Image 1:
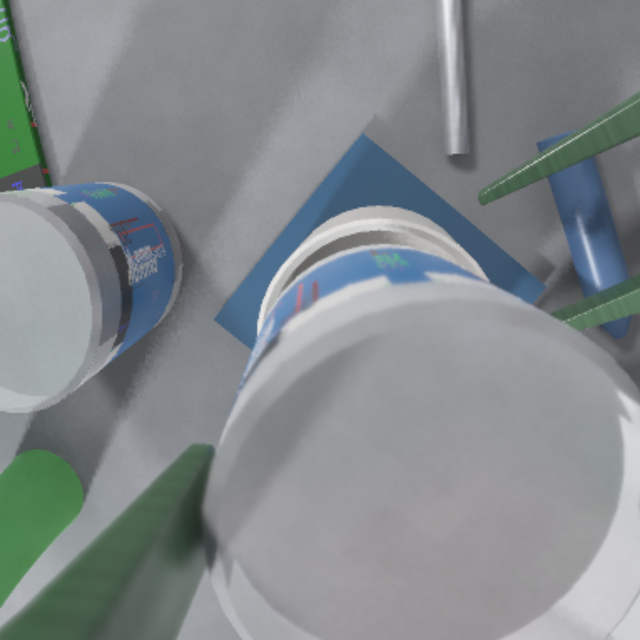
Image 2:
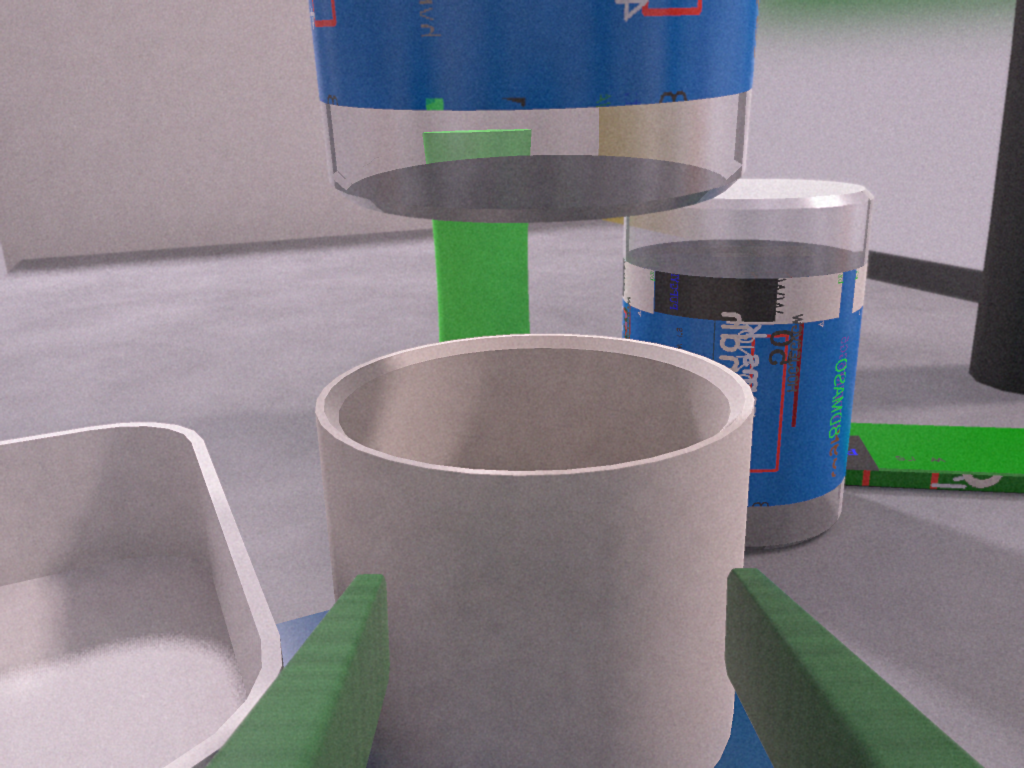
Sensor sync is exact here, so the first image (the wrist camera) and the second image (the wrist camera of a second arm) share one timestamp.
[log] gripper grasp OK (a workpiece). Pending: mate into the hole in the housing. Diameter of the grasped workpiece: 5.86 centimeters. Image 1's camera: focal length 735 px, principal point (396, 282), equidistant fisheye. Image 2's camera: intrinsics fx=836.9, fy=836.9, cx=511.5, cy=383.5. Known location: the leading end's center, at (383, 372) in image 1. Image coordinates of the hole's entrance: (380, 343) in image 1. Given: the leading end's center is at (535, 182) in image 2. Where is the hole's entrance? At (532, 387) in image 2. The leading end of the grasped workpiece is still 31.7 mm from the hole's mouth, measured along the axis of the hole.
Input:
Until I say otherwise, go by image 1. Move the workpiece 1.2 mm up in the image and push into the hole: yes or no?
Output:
No. That move goes the wrong way. Tilt the workpiece's rear end 5° left and 2° down in the image, pivoting on its leading end. Move the workpiece 1.2 mm down in the image. Then slide it straight in.
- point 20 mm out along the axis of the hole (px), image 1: (381, 363)
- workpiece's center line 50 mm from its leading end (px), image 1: (412, 448)
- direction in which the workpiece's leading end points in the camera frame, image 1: [-0.11, -0.13, 0.99]
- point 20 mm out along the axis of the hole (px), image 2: (530, 261)
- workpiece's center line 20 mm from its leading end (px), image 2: (533, 32)
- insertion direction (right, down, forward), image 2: [0.03, 0.95, 0.31]
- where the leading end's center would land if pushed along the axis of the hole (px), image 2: (539, 388)
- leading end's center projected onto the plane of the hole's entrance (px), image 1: (381, 339)
